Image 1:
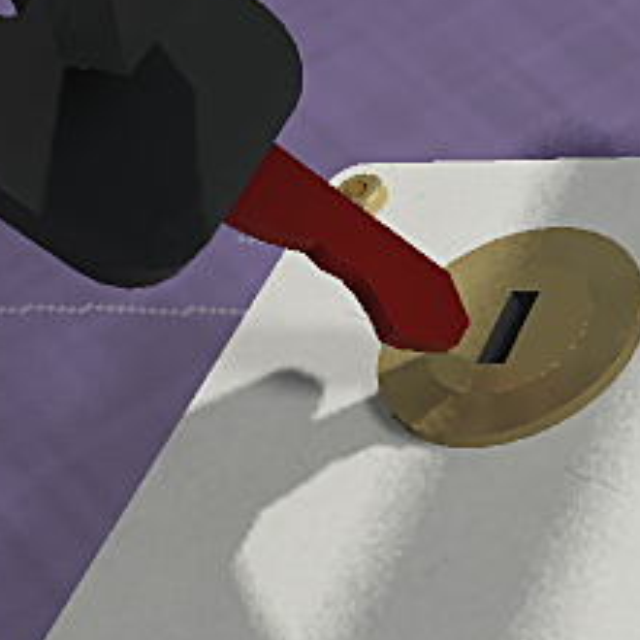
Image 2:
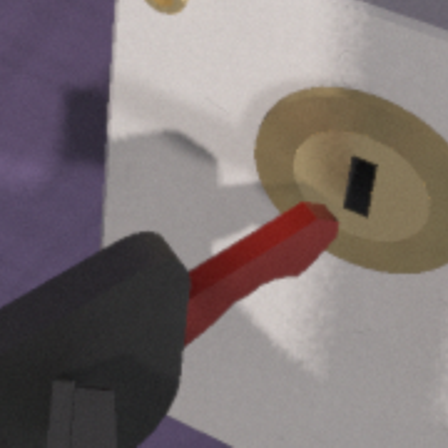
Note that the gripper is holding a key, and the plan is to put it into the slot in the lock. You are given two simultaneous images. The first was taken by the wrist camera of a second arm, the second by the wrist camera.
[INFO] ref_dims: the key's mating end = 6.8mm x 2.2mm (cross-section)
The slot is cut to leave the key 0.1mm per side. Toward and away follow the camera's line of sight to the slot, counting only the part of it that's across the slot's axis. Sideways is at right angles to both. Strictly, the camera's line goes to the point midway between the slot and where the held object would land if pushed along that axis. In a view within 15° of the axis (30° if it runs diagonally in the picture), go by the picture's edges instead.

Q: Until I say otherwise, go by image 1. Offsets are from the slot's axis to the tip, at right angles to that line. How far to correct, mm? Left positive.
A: -4 mm

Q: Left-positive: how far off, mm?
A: 4 mm

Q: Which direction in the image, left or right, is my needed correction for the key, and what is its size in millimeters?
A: Right, 4 mm

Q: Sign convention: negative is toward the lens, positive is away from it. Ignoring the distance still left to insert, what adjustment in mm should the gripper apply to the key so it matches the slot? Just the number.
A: 1

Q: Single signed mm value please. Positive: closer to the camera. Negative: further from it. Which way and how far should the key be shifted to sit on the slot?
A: -1

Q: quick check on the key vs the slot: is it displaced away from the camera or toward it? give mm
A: toward the camera, 1 mm

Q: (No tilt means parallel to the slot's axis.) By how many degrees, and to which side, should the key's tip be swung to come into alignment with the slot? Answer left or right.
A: 23 degrees, left

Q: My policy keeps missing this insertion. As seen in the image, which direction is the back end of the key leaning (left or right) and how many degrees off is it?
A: Left, 23 degrees

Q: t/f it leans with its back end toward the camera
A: false
